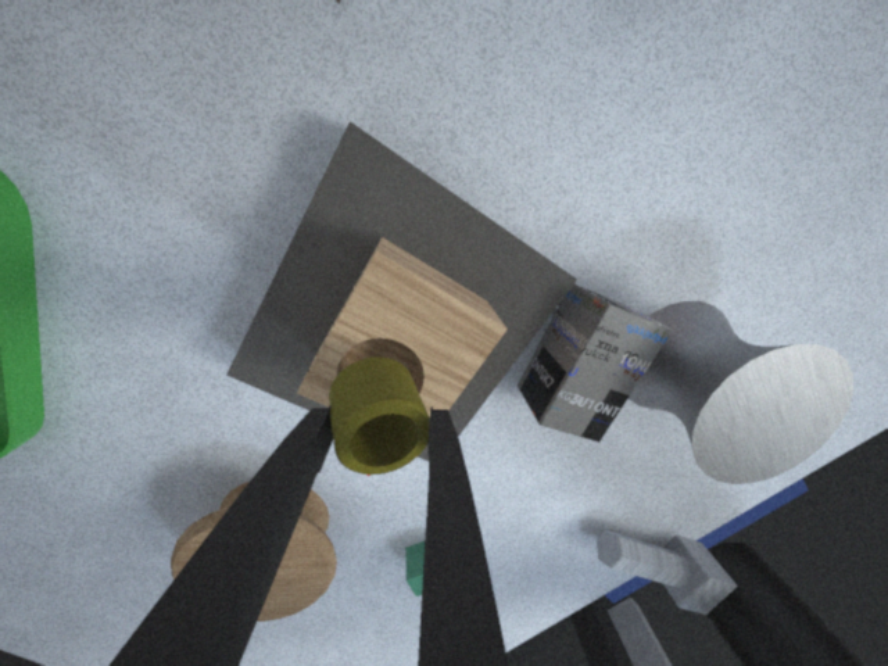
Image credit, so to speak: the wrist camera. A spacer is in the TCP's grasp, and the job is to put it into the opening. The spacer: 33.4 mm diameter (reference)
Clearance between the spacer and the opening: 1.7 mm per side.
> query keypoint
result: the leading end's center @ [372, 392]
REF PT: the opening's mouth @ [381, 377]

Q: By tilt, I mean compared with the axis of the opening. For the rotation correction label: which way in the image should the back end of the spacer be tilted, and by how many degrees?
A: Left, 14°

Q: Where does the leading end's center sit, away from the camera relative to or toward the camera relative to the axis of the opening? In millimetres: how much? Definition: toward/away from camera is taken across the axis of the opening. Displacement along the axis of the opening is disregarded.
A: Away, 1.9 mm

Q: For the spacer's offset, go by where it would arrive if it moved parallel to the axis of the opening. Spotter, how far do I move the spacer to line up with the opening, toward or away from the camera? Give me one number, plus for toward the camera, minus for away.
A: +1.9 mm

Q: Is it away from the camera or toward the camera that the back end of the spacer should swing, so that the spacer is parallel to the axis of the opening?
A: Toward

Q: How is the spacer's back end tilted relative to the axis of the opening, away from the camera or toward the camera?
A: Away

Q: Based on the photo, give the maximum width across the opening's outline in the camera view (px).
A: 88 px

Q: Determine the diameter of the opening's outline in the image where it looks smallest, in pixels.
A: 76 px

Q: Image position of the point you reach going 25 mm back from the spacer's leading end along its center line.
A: [384, 436]

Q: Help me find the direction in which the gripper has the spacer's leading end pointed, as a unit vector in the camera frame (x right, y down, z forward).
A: [-0.33, -0.47, 0.82]

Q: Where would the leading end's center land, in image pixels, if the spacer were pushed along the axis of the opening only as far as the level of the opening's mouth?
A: [374, 381]

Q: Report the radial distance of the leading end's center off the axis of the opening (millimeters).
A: 3.2 mm
